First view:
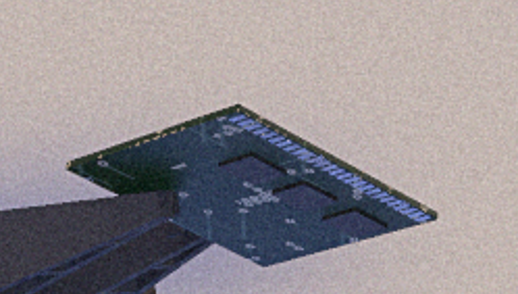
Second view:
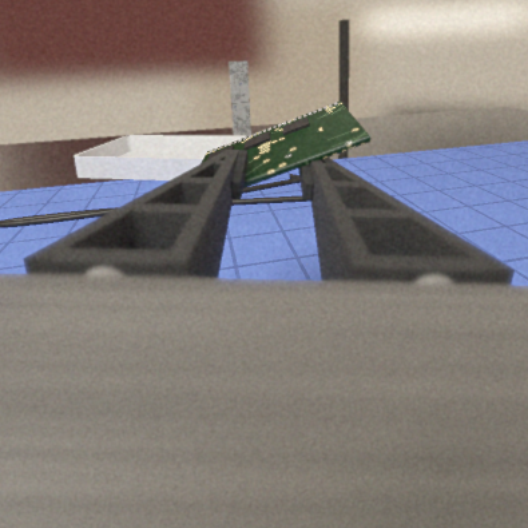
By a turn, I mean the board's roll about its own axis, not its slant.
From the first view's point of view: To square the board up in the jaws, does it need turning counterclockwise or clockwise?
counterclockwise

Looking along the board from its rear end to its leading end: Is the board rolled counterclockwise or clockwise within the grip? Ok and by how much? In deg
counterclockwise, 23°

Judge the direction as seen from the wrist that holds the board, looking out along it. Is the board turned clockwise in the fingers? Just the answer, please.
no
